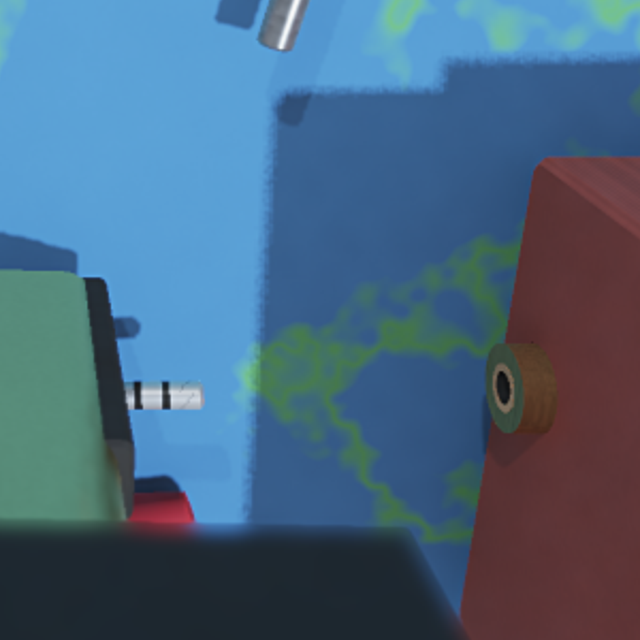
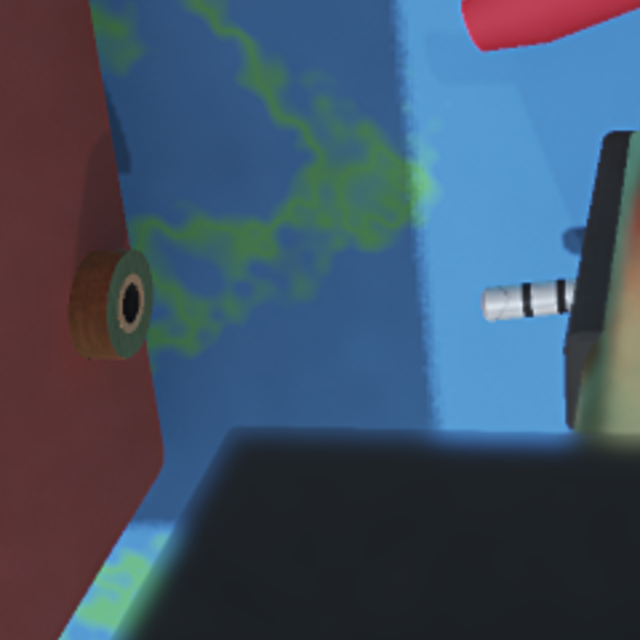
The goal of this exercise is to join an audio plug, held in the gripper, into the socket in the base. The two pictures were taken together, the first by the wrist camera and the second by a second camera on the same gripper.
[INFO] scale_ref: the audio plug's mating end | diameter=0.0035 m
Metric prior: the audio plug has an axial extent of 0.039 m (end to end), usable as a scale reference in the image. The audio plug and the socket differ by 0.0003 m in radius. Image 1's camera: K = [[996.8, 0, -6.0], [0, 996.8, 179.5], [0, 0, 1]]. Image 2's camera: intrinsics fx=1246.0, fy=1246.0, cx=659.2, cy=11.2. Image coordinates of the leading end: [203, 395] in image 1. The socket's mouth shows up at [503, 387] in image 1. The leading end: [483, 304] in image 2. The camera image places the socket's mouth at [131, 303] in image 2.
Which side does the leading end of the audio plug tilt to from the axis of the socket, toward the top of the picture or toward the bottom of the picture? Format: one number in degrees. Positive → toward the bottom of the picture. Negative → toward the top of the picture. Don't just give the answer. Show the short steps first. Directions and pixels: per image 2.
Leading end at [483, 304]
10 mm back along its center line: [579, 294]
If it were straight, that would be at [579, 302]
The difference has a component of 7.8 px toward the top of the picture
At about 9.91 px/mm, that's 7.8 / 9.91 = 0.8 mm
Its tail end leans asin(0.8 / 10) = 5° that way, so its leading end points toward the bottom of the picture
Answer: 5
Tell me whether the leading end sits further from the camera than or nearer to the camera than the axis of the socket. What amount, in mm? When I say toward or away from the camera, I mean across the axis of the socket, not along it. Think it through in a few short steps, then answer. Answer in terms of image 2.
Image 2: leading end at [483, 304], socket at [131, 303]
Image 1: leading end at [203, 395], socket at [503, 387]
Let g be the gap along the axis, d the offset away from image 2's camera, and s the offset downward in image 2
s ≈ 0.9 mm
In image 2 it looks 33.7 mm out along the axis: 0.92 g + 0.4 d = 33.7
In image 1 it looks 1.2 mm across the axis (down is positive): -0.88 d - 0.47 s = 1.2
Solving: g = 37.4 mm, d = -1.8 mm
Answer: Nearer, 1.8 mm
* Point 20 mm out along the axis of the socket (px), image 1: [340, 386]
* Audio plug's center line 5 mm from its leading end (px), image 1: [163, 395]
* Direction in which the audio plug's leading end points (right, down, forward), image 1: [0.99, -0.04, -0.15]
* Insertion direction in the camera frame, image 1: [1.00, -0.01, -0.07]
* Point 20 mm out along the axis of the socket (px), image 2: [319, 299]
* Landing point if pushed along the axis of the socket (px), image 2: [122, 312]
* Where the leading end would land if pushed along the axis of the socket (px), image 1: [510, 397]
